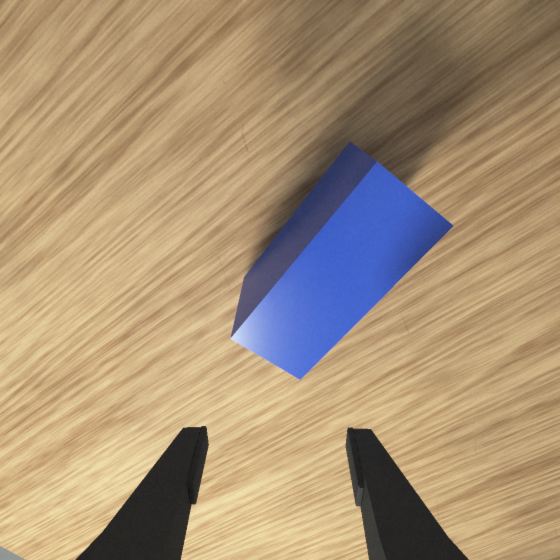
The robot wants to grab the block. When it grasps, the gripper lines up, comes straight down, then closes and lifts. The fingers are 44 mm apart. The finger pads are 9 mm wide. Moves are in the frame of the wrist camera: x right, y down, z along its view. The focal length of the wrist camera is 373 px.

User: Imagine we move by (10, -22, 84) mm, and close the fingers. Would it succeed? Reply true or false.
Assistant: false

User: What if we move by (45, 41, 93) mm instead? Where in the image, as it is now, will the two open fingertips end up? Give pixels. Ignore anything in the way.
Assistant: (318, 439) and (395, 440)

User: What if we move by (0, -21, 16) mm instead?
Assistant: (216, 359) and (338, 360)
